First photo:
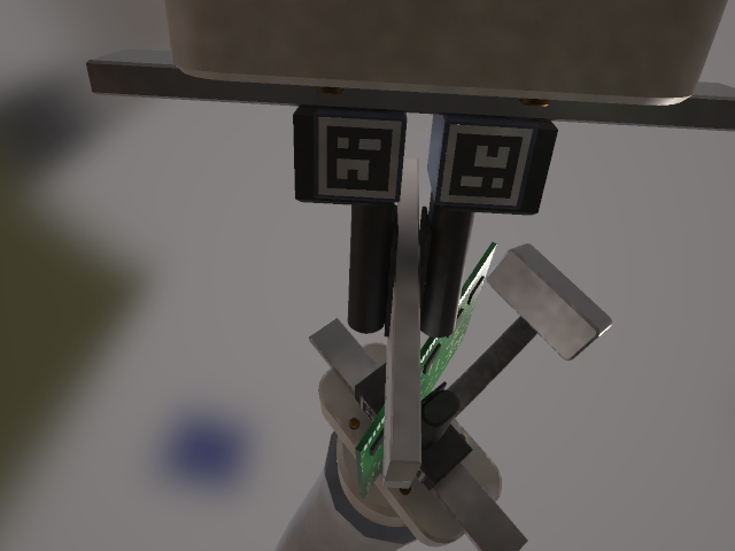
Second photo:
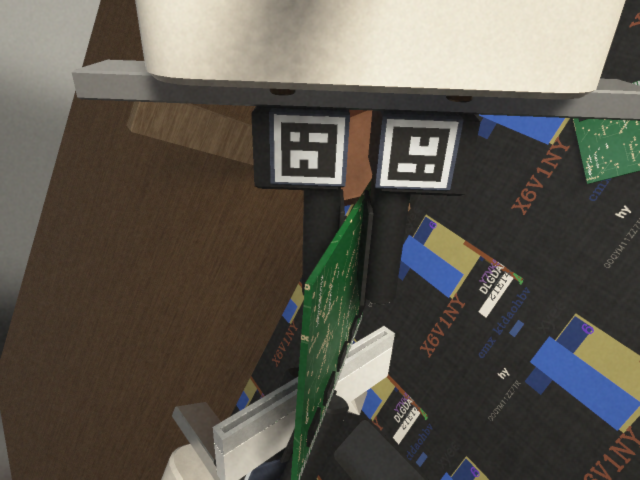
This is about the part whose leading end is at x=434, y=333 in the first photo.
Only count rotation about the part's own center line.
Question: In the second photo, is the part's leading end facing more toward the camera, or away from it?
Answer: away

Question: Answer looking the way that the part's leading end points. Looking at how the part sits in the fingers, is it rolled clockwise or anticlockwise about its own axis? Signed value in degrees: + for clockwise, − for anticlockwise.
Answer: 17.3

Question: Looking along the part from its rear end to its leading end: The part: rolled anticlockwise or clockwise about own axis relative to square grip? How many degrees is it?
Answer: clockwise, 17.3 degrees

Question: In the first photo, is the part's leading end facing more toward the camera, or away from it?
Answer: toward
